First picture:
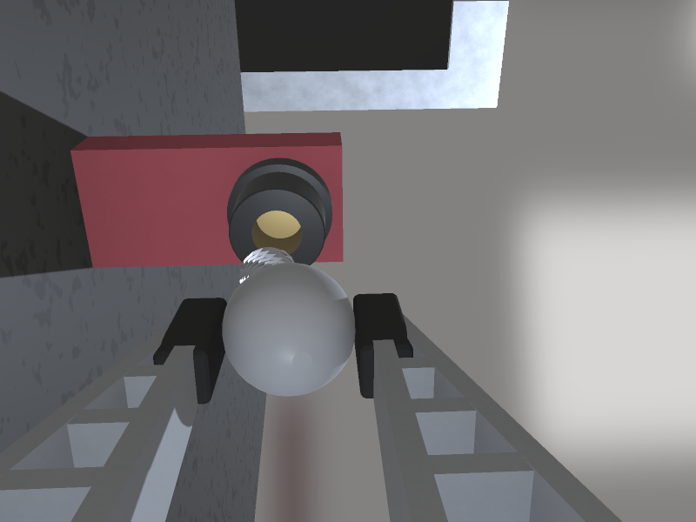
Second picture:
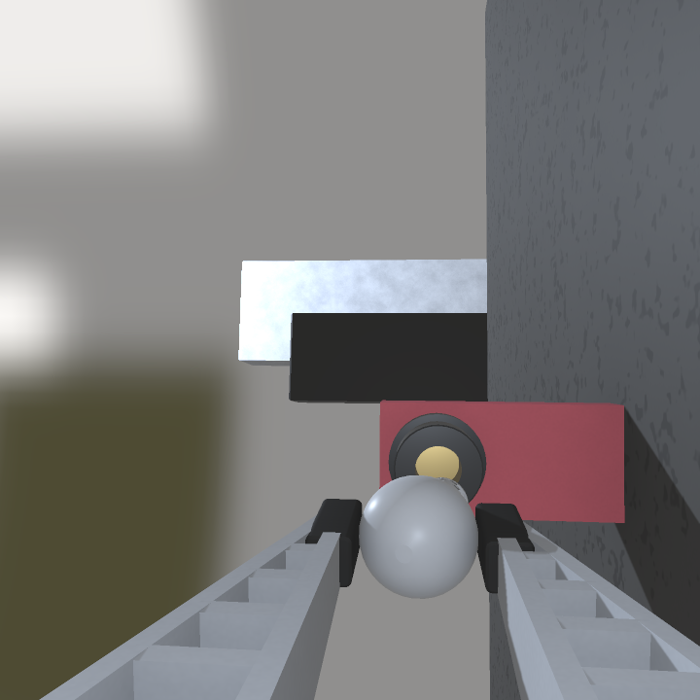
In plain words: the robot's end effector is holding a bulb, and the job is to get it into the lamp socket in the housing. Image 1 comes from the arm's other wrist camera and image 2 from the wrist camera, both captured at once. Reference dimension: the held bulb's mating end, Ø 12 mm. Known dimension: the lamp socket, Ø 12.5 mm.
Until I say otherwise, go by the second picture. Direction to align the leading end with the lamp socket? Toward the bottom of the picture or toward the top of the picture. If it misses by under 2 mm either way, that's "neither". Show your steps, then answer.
Leading end at [443, 502], lamp socket at [438, 469]
Gap along the axis ≈ 28.5 mm
Pushed straight in, it lands at [439, 481]
Its miss has a component of 12.3 px toward the bottom of the picture
Scale that way ≈ 3.73 px/mm
Offset = 12.3 / 3.73 = 3.3 mm
Final answer: Up
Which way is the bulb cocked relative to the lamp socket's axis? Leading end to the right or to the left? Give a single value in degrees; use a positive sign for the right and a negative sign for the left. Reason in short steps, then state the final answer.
Leading end at [443, 502]
30 mm back along its center line: [413, 542]
If it were straight, that would be at [449, 534]
The difference has a component of 35.9 px to the left
At about 5.51 px/mm, that's 35.9 / 5.51 = 6.5 mm
Its tail end leans asin(6.5 / 30) = 13° that way, so its leading end points to the right
Final answer: 13
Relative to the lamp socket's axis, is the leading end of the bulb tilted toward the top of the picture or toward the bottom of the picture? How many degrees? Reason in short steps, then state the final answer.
Leading end at [443, 502]
30 mm back along its center line: [413, 542]
If it were straight, that would be at [449, 534]
The difference has a component of 9.5 px toward the bottom of the picture
At about 5.52 px/mm, that's 9.5 / 5.52 = 1.7 mm
Its tail end leans asin(1.7 / 30) = 3° that way, so its leading end points toward the top of the picture
Final answer: 3 degrees up
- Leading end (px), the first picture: [267, 272]
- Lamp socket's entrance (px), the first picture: [277, 234]
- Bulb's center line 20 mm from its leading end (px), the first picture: [283, 314]
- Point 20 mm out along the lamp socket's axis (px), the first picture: [272, 269]
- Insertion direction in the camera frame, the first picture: [-0.04, -0.42, 0.91]
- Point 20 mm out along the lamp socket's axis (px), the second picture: [440, 481]
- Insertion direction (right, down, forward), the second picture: [0.10, 0.03, 0.99]
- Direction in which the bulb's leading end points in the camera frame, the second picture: [0.31, -0.03, 0.95]
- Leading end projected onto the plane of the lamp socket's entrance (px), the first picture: [275, 221]
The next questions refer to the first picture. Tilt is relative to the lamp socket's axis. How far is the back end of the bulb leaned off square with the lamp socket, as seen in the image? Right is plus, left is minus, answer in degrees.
12°
